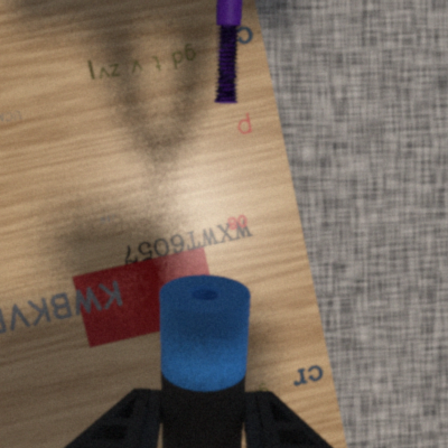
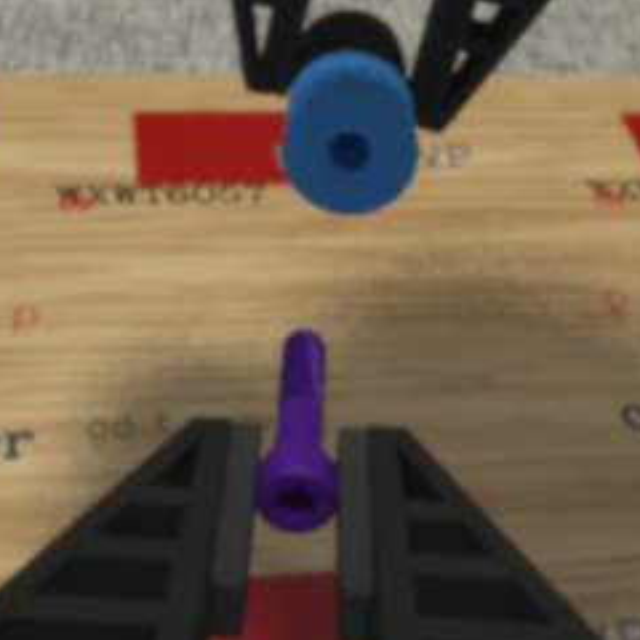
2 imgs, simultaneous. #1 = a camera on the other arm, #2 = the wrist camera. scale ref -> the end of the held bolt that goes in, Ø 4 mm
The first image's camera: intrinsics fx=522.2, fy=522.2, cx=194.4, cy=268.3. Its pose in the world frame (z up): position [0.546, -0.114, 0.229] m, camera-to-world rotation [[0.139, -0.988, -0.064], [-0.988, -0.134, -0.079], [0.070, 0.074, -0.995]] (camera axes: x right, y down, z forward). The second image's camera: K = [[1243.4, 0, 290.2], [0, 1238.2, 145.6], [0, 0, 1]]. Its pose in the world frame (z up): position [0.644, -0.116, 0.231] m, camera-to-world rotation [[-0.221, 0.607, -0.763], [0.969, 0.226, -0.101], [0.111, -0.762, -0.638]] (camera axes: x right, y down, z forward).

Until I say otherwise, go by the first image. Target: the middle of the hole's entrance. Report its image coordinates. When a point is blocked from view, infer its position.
(205,292)

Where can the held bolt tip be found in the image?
(225,102)

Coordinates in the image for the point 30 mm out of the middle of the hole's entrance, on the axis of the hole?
(209,106)

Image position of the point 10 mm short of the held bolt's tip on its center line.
(228,34)

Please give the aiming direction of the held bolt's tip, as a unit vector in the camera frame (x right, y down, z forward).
[-0.01, 0.92, 0.38]

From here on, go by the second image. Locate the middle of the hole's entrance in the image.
(350,153)

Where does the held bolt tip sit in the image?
(304,346)

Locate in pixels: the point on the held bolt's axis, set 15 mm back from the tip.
(299,442)

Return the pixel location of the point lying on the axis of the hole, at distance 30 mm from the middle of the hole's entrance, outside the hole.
(353,277)

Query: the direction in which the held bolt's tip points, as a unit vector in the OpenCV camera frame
[0.04, -0.37, 0.93]

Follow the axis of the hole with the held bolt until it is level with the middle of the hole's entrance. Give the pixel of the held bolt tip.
(310,211)

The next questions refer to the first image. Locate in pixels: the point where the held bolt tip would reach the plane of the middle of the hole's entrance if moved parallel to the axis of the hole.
(220,274)

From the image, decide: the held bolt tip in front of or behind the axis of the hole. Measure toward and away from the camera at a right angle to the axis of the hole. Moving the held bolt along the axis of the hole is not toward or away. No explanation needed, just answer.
behind

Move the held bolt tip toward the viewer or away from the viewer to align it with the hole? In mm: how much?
toward, 8.1 mm

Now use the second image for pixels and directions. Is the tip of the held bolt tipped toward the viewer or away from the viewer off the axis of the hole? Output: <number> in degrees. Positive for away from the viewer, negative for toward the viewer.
0

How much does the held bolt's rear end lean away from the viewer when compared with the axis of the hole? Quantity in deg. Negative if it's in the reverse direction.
0

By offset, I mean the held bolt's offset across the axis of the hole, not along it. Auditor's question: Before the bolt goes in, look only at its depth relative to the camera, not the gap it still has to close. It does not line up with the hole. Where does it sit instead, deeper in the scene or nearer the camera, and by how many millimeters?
Deeper in the scene, 7.2 mm

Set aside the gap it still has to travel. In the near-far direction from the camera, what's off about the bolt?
It's too far from the camera.
